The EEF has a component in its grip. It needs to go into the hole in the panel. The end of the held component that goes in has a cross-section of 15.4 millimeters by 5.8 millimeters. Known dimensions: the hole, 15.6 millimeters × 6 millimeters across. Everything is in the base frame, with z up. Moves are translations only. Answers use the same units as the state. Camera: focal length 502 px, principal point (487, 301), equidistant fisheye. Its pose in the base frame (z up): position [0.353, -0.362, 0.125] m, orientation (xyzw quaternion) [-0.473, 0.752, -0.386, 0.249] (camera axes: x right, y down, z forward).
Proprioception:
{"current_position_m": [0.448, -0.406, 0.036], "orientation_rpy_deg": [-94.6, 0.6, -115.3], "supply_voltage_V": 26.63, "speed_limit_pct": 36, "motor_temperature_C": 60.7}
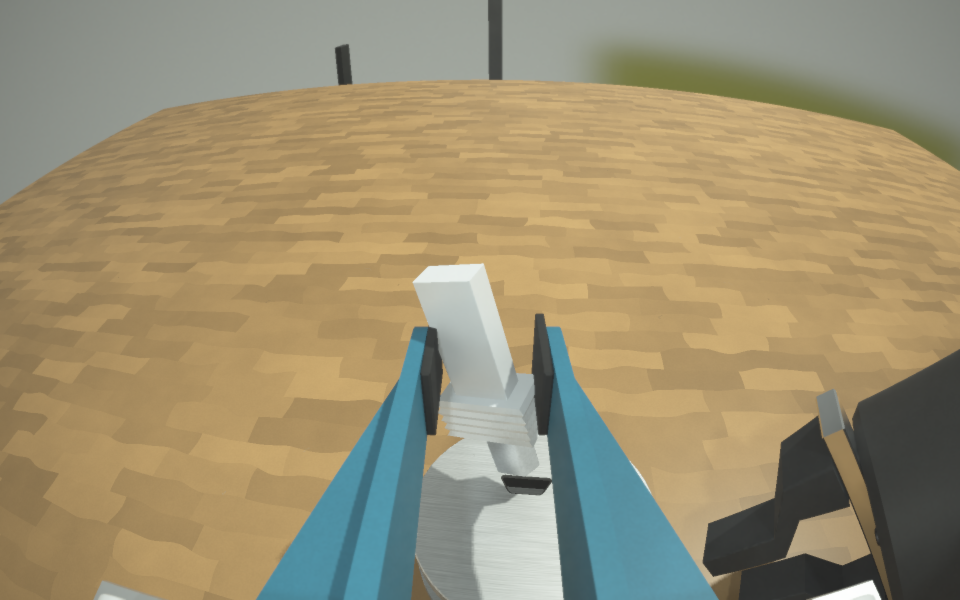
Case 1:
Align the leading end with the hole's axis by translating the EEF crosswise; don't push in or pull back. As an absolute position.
[0.446, -0.409, 0.036]
